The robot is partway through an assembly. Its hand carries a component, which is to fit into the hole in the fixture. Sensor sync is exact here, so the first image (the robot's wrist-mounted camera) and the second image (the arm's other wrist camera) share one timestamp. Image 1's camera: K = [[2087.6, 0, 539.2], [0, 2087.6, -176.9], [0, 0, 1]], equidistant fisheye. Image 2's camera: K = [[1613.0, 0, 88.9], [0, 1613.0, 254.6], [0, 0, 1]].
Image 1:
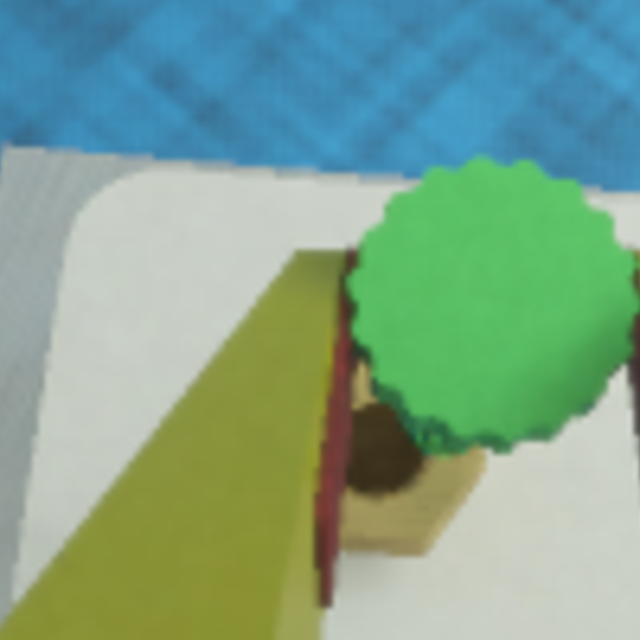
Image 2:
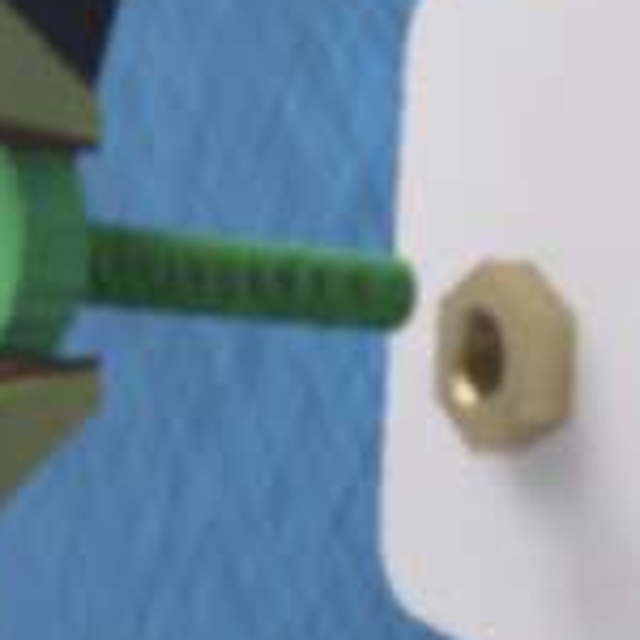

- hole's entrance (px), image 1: [376, 445]
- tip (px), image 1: [443, 413]
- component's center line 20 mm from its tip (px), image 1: [463, 369]
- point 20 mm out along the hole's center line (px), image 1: [371, 367]
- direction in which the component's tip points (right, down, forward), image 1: [-0.12, 0.44, 0.89]
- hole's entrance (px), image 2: [477, 357]
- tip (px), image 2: [395, 295]
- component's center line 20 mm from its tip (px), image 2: [223, 277]
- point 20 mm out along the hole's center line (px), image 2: [294, 354]
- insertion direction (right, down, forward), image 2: [0.95, 0.03, 0.30]
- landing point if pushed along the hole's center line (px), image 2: [479, 297]
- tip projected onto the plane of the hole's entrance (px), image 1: [442, 448]

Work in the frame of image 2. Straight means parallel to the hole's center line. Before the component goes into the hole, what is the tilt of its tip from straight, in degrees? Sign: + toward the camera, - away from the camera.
-10°

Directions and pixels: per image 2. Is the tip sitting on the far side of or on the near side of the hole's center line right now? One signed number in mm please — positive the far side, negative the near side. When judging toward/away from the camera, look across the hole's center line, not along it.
-0.4

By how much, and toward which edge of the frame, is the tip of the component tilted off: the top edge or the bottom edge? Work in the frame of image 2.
3° toward the bottom edge
